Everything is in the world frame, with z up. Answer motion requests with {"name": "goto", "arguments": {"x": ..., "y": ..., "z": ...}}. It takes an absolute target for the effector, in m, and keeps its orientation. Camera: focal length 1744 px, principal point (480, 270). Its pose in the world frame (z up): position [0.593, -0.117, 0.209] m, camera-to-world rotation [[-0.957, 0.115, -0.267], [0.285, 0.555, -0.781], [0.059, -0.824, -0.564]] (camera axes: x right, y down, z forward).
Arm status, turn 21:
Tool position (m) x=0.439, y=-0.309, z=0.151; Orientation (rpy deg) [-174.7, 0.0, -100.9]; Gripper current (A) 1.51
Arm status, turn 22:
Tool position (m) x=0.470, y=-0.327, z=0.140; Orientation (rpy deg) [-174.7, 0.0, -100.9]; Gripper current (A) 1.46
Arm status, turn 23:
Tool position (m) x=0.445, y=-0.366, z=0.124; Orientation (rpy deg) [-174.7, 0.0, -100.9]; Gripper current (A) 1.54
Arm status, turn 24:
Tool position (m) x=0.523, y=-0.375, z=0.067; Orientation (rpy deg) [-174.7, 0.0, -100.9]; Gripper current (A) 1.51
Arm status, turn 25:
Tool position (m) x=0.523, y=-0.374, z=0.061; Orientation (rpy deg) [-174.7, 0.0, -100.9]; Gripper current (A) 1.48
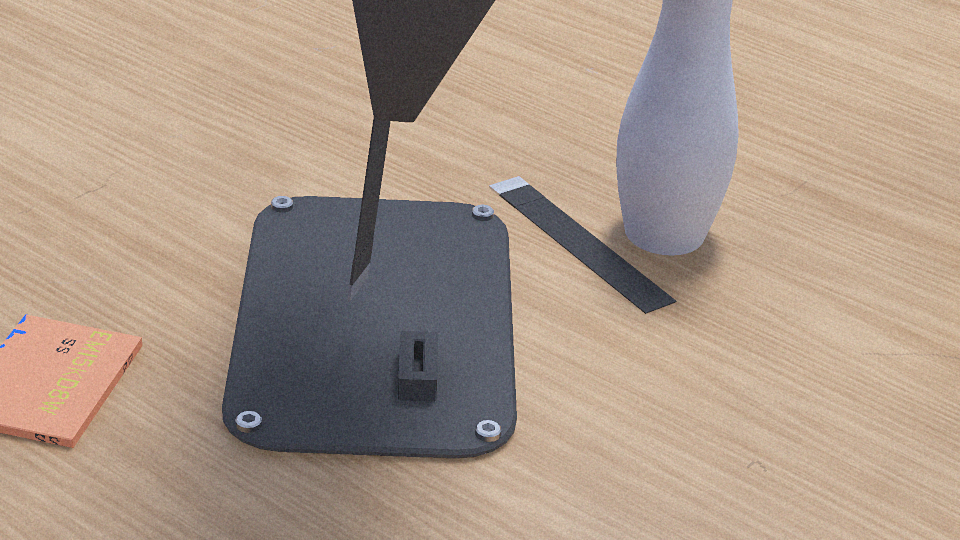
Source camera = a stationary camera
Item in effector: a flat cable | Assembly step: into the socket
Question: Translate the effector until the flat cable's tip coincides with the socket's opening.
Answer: {"name": "goto", "arguments": {"x": 0.514, "y": -0.361, "z": 0.054}}

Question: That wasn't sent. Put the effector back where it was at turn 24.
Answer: {"name": "goto", "arguments": {"x": 0.523, "y": -0.375, "z": 0.067}}

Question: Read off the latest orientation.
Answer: [-174.7, 0.0, -100.9]
